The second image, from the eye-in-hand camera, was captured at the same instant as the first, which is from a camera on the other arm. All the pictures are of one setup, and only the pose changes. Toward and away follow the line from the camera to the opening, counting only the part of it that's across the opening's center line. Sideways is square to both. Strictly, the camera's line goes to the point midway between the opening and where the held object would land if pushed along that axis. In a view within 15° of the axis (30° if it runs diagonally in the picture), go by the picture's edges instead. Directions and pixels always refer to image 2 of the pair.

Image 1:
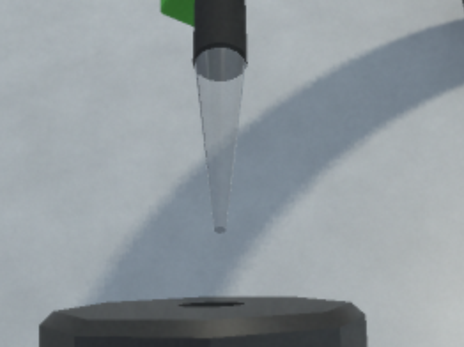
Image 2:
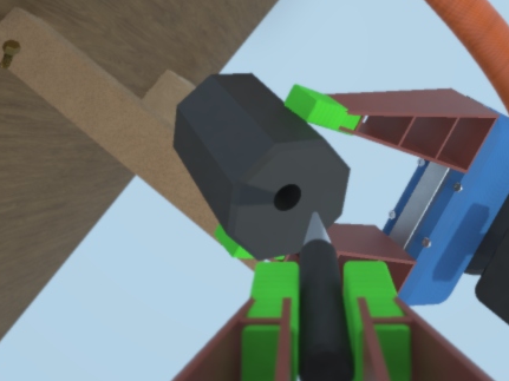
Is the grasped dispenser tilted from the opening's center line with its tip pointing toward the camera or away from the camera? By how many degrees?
away, 32 deg
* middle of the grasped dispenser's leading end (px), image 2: [315, 214]
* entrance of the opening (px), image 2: [287, 197]
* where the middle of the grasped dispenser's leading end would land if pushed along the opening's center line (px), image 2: [299, 196]

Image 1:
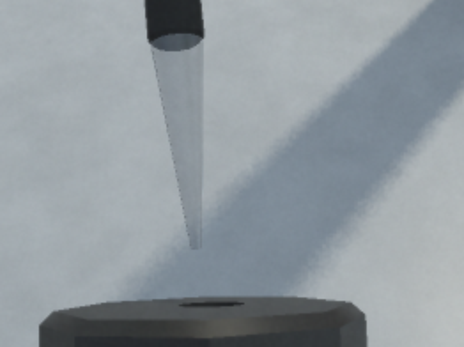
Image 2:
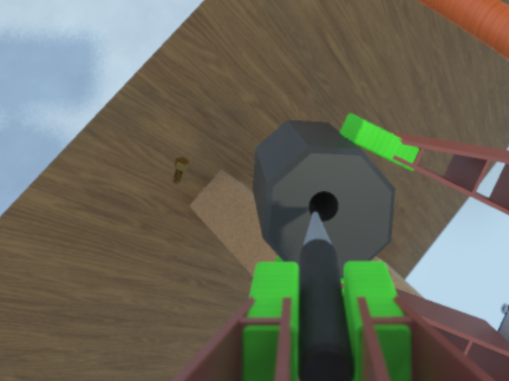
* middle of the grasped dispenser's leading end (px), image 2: [315, 214]
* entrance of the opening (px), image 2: [323, 206]
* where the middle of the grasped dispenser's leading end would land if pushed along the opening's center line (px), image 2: [311, 207]

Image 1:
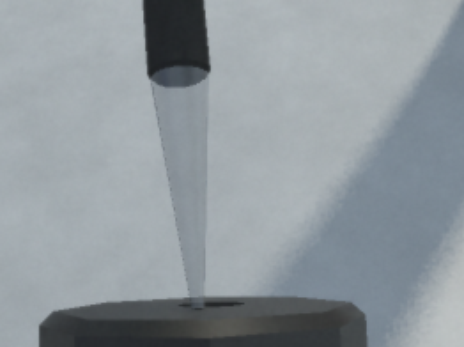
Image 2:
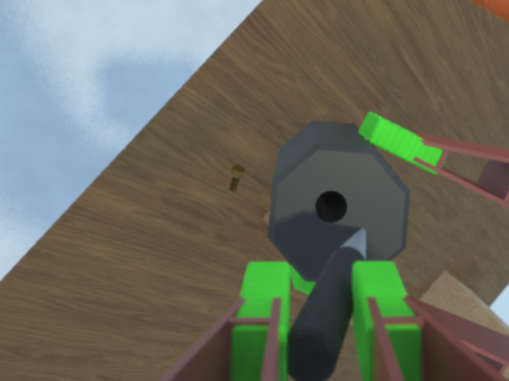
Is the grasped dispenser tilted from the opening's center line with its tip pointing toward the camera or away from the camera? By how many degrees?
away, 6 deg
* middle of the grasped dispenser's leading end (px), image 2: [362, 231]
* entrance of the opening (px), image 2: [331, 206]
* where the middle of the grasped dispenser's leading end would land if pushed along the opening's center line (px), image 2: [362, 230]

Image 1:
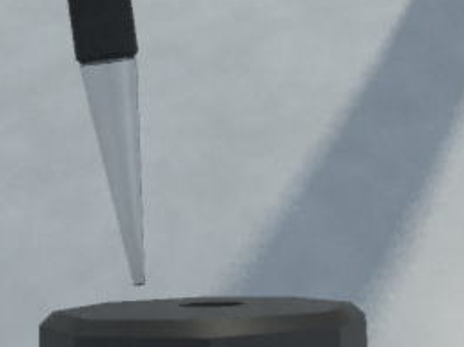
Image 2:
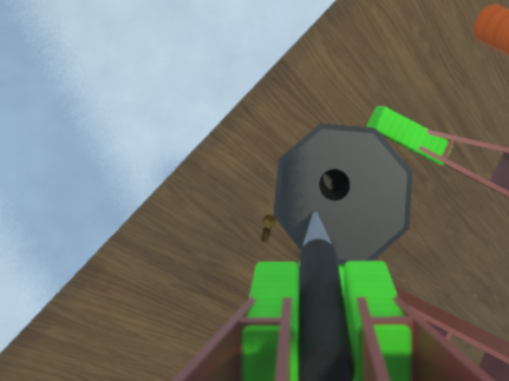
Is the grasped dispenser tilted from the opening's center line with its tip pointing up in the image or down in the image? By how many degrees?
up, 10 deg
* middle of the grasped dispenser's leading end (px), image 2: [315, 214]
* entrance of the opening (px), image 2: [334, 184]
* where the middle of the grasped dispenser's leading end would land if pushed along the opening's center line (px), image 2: [315, 213]

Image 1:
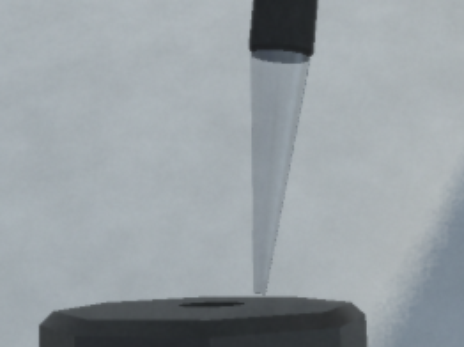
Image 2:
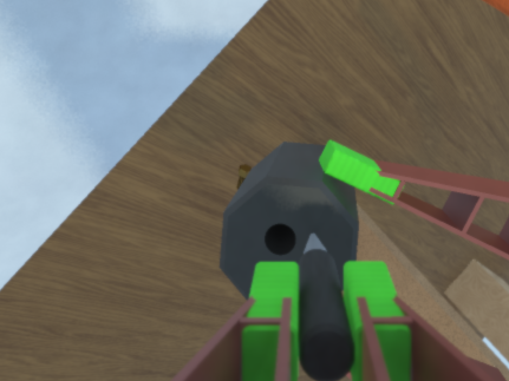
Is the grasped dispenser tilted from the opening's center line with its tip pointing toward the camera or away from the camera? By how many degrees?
away, 7 deg
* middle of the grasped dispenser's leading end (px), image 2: [312, 236]
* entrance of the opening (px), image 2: [280, 239]
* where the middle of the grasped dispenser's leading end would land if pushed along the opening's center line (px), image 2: [313, 234]
